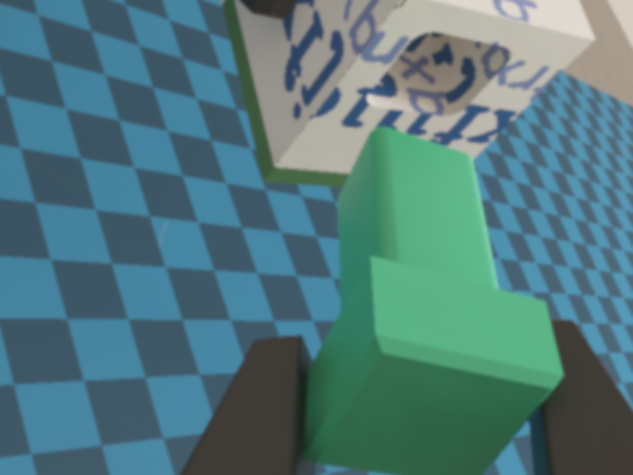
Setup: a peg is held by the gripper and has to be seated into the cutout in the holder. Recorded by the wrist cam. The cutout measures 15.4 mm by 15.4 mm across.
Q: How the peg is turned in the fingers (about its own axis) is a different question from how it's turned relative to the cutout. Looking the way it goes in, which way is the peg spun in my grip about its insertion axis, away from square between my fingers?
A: Clockwise
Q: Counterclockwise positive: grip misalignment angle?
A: -26°
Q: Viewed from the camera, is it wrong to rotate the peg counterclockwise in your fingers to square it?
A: No
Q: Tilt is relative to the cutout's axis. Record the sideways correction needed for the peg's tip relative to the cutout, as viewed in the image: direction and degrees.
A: Left, 5°
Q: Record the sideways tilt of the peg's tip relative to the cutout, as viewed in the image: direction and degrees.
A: Right, 5°
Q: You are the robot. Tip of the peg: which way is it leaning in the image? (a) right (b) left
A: a
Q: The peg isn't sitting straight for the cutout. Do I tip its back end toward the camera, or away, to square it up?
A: Away
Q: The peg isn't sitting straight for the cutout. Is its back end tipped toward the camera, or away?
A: Toward
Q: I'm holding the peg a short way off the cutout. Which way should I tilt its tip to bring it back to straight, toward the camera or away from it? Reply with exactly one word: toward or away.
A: toward
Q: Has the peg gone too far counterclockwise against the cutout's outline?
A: Yes
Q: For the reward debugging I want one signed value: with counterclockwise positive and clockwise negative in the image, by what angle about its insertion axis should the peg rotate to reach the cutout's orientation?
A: -4°
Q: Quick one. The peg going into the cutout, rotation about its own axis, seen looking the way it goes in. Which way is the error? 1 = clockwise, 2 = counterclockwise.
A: 2
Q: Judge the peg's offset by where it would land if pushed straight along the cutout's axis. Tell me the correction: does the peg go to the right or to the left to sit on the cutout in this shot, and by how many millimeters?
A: To the right, 8.1 millimeters
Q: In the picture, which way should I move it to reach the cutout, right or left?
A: right
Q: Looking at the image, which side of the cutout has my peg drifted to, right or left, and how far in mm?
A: Left, 8.1 mm
